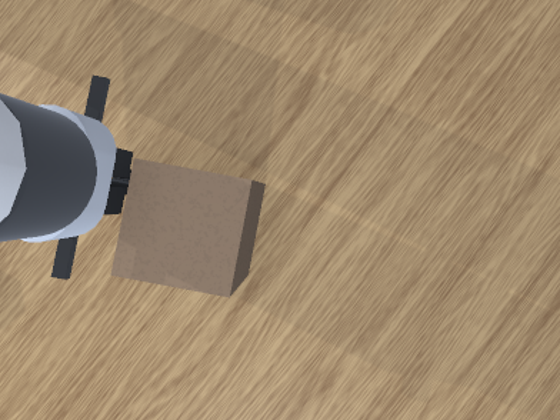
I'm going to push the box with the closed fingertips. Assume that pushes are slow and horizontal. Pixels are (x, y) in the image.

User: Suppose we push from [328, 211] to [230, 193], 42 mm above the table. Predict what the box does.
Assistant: It slides, and turns counterclockwise by about 10° (seen from above).

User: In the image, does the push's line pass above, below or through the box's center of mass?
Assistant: Above it

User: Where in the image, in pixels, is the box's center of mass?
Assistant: [198, 223]
